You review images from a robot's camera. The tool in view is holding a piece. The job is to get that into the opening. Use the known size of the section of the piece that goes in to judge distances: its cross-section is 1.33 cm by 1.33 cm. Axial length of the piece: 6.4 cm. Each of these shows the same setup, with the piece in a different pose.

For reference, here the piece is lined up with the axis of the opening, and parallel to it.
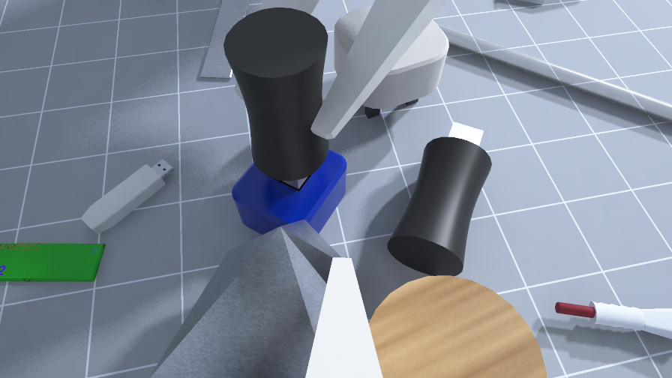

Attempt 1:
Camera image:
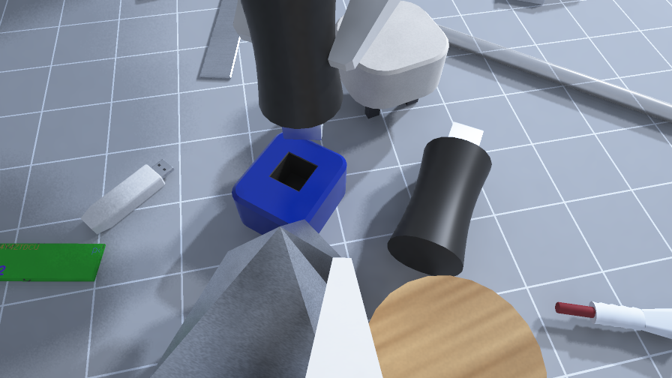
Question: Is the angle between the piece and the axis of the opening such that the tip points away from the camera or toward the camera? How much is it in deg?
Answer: 2° toward

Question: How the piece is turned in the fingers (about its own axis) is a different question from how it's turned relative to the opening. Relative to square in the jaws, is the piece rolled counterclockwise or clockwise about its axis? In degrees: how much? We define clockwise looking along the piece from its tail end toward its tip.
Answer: 20° counterclockwise
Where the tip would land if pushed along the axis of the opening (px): (307, 164)
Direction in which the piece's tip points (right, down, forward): [0.01, 0.56, 0.83]
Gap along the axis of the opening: 24 mm
